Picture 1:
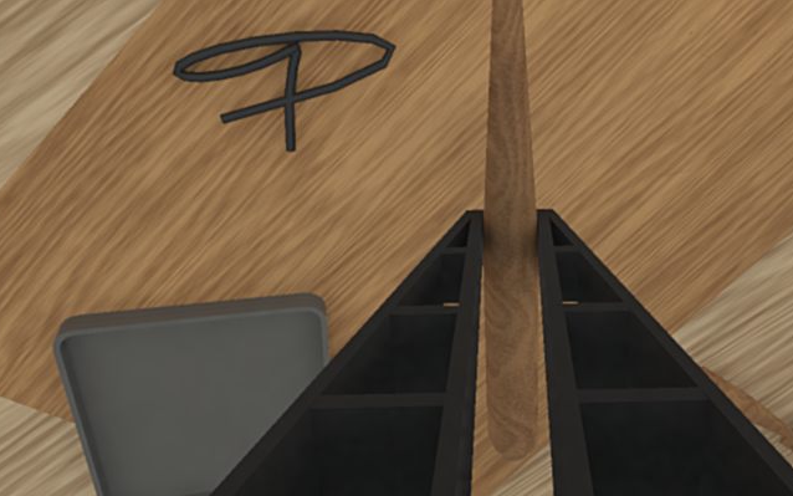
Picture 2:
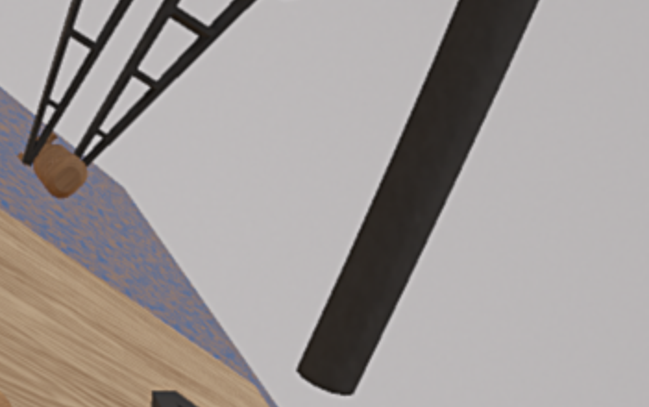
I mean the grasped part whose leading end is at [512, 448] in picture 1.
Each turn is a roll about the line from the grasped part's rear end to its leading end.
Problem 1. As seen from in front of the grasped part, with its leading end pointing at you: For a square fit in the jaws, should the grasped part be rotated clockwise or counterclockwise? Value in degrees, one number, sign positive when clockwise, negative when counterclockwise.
-17

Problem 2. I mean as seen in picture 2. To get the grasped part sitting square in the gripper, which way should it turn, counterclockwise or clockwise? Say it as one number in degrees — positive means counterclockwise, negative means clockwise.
+17

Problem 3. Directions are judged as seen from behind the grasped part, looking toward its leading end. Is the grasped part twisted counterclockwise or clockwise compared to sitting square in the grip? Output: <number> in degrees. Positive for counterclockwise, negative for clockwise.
+17
